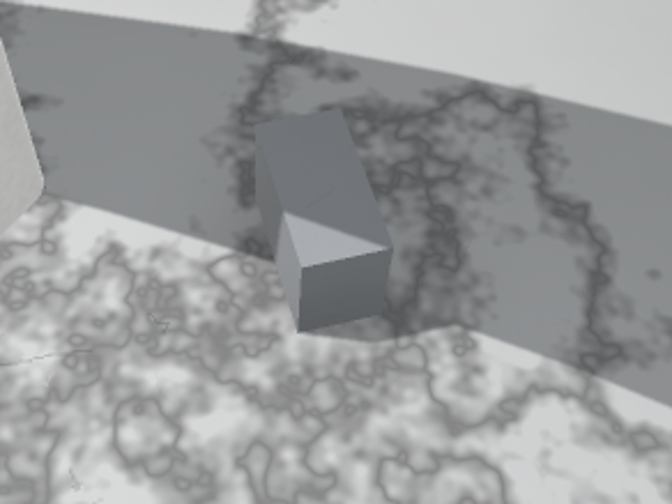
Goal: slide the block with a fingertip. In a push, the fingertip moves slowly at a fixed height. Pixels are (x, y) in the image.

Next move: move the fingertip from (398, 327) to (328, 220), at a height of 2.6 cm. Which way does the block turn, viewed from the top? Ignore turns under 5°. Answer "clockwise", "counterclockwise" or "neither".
neither
